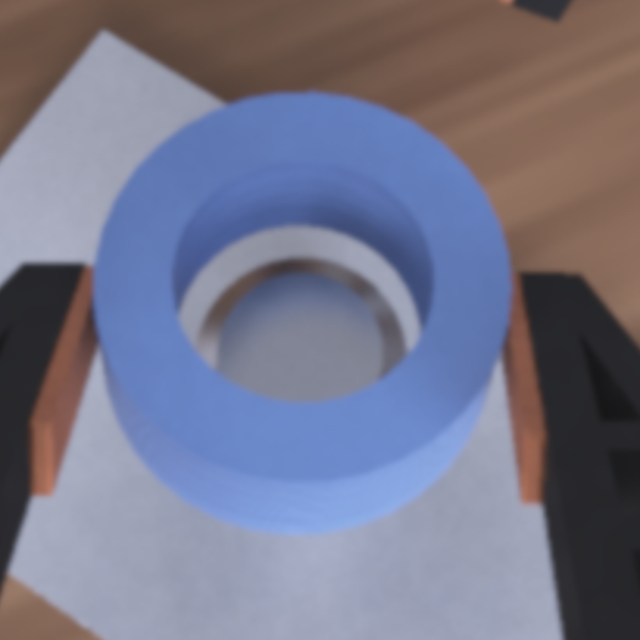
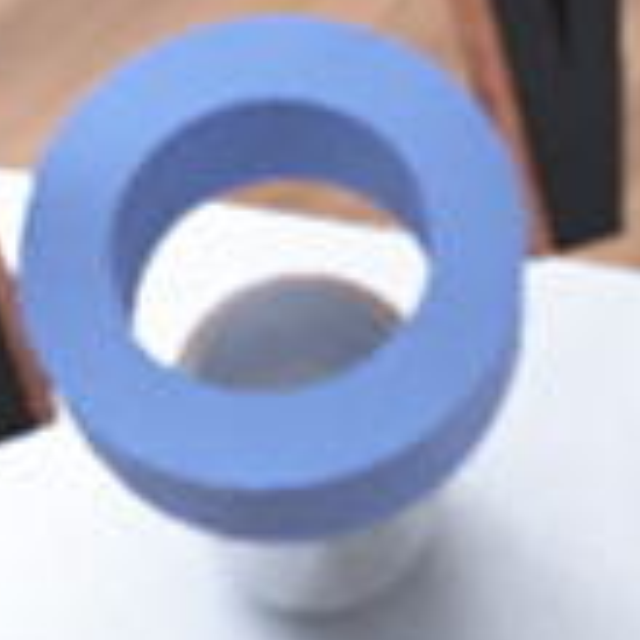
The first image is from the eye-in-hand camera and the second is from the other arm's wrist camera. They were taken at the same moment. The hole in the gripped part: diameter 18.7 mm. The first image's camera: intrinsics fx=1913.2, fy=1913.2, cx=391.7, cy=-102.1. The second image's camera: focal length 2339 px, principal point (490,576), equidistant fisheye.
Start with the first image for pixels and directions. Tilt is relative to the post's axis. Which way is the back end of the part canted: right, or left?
It's canted right.
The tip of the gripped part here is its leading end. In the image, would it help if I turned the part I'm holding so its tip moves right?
Yes
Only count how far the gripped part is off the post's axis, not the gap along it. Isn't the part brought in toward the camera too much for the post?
Yes
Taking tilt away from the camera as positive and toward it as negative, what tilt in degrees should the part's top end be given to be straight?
-5°
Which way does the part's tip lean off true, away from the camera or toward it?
Toward
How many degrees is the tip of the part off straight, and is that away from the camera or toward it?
5°, toward the camera
